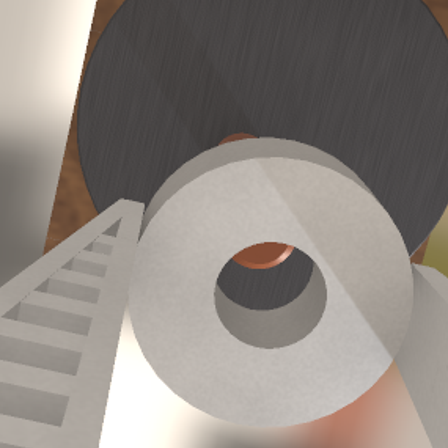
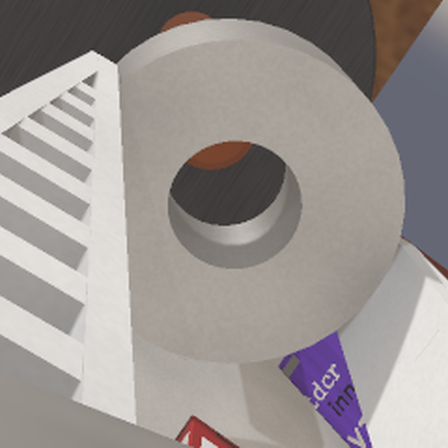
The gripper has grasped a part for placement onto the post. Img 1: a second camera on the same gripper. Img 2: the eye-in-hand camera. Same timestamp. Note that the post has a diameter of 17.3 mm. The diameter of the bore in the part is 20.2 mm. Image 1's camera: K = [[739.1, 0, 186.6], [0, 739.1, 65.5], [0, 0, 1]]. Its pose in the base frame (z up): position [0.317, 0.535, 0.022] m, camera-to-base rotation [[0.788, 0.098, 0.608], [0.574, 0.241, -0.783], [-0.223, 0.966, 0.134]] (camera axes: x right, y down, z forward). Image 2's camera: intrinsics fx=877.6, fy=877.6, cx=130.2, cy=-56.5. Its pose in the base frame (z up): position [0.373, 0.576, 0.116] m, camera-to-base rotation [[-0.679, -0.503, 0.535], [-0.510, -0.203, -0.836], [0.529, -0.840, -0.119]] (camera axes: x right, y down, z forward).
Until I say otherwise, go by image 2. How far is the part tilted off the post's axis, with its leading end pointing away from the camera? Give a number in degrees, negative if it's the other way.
0
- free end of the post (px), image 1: (260, 235)
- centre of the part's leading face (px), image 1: (262, 262)
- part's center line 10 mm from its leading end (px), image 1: (267, 284)
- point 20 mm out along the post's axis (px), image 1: (269, 272)
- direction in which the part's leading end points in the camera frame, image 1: [0.01, -0.14, 0.99]
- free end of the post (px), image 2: (212, 129)
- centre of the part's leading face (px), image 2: (224, 168)
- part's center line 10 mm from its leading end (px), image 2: (231, 192)
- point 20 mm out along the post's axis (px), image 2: (222, 171)
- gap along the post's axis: 16 mm
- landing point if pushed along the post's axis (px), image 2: (216, 133)
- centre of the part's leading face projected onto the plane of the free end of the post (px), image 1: (255, 232)
